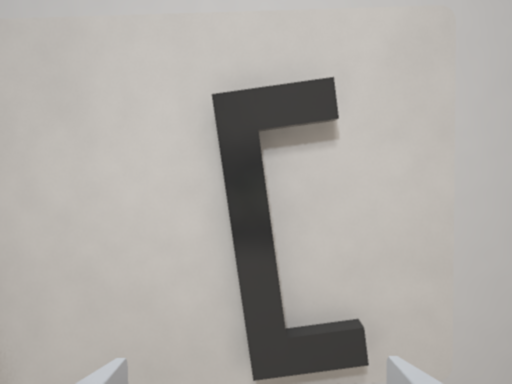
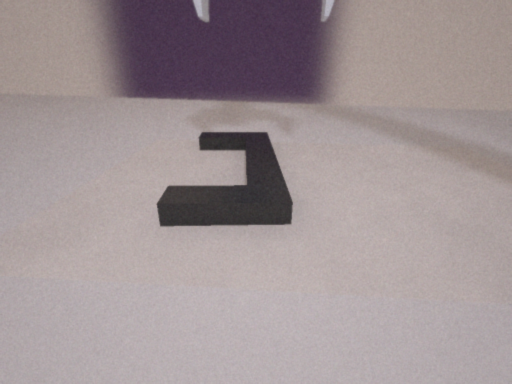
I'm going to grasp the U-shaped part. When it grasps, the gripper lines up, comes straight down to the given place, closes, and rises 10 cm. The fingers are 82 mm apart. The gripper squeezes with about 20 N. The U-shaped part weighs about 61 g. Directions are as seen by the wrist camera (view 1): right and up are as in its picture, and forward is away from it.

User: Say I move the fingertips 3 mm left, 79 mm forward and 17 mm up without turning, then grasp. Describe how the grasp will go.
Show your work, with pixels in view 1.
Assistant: Open fingertips: [171, 275] and [329, 274]
Their height above the table: 22 mm
Way in: clear.
Between the pads: nothing. They close 10 mm short of it.
Answer: The fingers miss it, and close on air.

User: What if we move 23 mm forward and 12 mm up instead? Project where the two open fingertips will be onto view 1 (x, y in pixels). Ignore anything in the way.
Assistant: [148, 321] and [366, 319]

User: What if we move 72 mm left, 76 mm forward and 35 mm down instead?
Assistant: [37, 378] and [197, 377]

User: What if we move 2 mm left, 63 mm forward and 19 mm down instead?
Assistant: [168, 357] and [338, 356]
